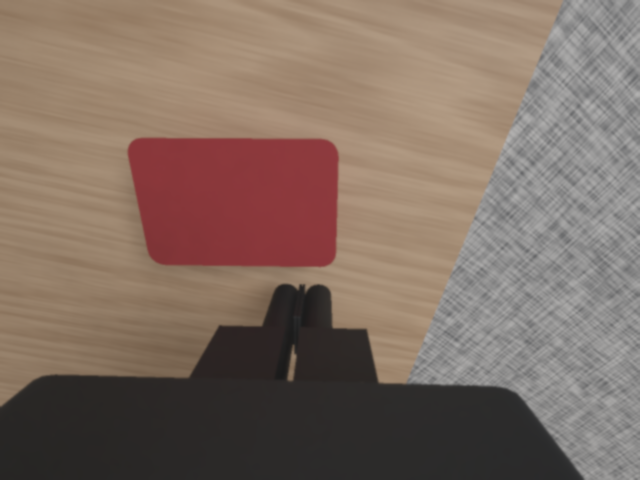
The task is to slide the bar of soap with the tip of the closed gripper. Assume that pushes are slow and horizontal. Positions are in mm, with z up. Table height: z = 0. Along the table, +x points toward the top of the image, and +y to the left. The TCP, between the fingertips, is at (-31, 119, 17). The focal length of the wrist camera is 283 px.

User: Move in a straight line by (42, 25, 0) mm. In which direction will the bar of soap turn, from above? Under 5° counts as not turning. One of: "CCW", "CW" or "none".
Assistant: none
